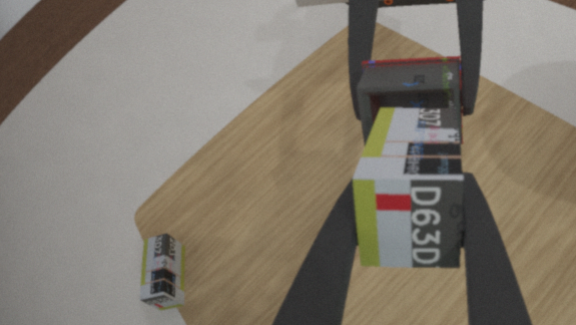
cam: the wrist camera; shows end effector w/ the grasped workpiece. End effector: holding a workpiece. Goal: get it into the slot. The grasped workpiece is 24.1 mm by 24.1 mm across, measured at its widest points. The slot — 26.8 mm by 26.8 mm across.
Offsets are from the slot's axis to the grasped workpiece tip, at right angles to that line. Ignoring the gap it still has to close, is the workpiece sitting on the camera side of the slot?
Yes
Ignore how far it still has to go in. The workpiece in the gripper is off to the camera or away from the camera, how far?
To the camera, 1 mm.
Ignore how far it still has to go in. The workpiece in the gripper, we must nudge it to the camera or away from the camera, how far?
Away from the camera, 1 mm.
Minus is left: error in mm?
3 mm
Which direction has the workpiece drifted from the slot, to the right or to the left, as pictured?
It has drifted to the right.
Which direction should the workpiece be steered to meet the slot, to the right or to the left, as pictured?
It should be steered to the left.
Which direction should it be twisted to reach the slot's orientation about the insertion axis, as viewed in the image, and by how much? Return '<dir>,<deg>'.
counterclockwise,4
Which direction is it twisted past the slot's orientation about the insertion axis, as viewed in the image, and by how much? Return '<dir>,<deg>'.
clockwise,4
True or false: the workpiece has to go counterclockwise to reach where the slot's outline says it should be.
True.
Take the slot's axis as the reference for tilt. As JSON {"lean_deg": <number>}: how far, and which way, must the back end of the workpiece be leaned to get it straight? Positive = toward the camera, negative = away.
{"lean_deg": -7}
